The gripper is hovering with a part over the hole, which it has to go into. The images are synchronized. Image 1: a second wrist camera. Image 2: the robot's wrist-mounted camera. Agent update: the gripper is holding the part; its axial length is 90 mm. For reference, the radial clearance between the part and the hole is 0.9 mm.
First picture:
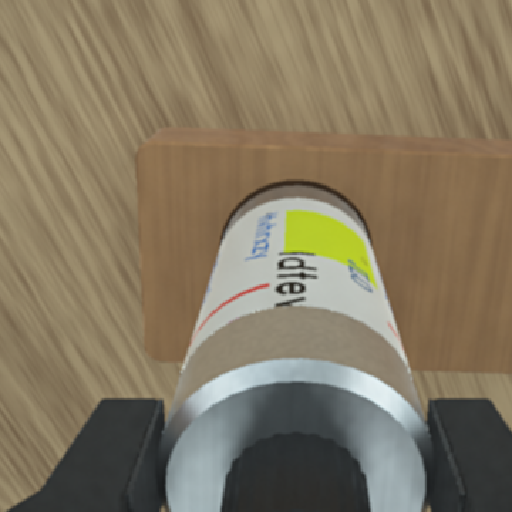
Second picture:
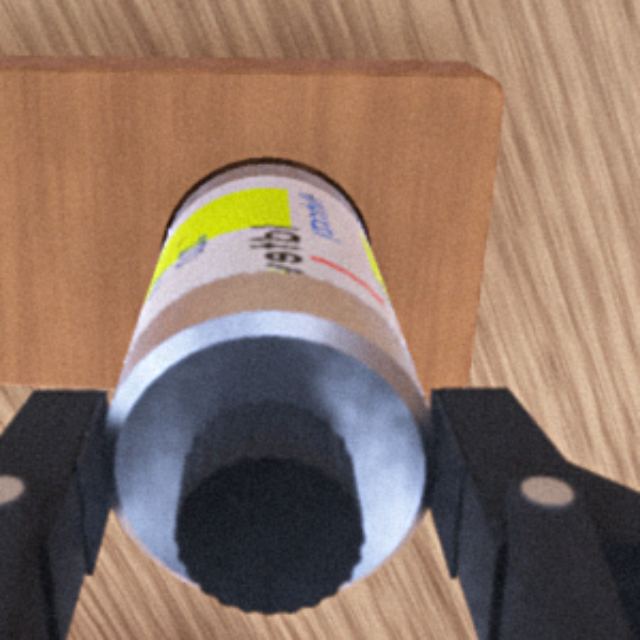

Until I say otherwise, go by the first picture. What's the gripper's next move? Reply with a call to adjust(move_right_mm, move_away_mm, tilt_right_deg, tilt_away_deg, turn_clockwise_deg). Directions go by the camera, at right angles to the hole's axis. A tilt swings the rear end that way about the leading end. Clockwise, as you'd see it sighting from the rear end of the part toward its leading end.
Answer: adjust(0.0, 0.0, 0, 0, 0)
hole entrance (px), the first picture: [295, 252]
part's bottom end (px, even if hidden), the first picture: [295, 253]
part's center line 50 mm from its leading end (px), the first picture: [295, 365]
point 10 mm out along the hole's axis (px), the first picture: [295, 268]
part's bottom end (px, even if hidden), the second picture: [265, 261]
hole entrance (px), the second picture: [265, 261]
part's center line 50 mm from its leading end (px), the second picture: [267, 371]
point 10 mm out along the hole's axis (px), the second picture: [265, 278]
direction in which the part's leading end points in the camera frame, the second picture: [0.05, -0.36, 0.93]
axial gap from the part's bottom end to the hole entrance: 0 mm
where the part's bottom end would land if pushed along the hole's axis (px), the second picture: [265, 261]
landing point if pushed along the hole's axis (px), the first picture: [295, 252]
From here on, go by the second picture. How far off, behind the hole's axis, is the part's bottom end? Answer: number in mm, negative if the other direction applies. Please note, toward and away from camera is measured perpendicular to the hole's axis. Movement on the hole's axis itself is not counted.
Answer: 0
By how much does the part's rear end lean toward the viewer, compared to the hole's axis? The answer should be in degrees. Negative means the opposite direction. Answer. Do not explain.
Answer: 0
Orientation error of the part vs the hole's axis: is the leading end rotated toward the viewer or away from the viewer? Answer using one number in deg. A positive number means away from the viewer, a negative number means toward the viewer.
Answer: 0
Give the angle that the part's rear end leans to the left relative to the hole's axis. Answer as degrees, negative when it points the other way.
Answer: 0
